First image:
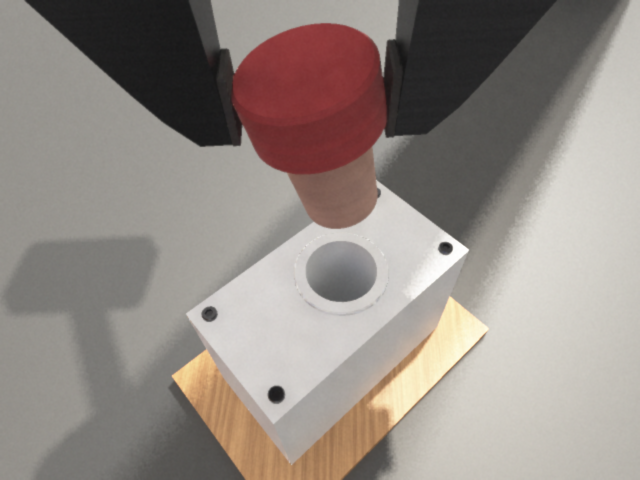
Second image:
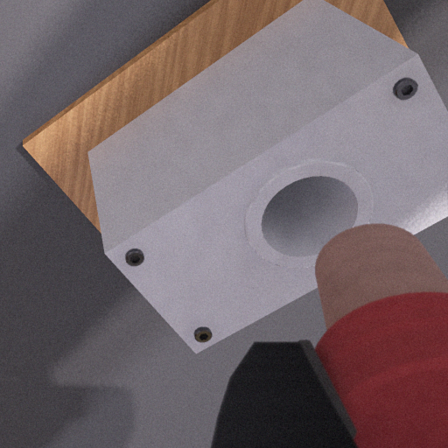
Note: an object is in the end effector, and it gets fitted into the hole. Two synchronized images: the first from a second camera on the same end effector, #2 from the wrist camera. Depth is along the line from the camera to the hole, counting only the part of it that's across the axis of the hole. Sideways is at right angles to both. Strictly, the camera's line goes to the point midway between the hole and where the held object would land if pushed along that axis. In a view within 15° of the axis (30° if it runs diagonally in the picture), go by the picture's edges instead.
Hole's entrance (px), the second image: (309, 217)
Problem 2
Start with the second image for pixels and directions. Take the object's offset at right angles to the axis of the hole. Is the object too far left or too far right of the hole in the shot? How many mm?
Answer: Right, 4.1 mm
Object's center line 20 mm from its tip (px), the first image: (326, 149)
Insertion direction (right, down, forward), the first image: [0.03, 0.58, 0.82]
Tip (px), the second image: (369, 266)
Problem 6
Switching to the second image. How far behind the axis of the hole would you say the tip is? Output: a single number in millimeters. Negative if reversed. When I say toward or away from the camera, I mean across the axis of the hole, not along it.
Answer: -4.4
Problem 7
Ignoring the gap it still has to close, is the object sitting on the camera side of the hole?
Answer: Yes
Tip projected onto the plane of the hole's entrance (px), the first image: (340, 254)
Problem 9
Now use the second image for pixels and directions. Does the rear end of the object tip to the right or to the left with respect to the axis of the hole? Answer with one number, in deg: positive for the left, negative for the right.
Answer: +8.7
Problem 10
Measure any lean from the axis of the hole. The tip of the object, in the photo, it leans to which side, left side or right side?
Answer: right
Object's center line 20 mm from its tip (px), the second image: (398, 333)
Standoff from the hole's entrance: 28.7 mm
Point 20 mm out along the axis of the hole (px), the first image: (341, 234)
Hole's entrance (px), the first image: (341, 270)
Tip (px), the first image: (341, 198)
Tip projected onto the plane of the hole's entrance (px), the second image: (315, 196)
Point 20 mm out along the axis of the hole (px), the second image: (343, 265)
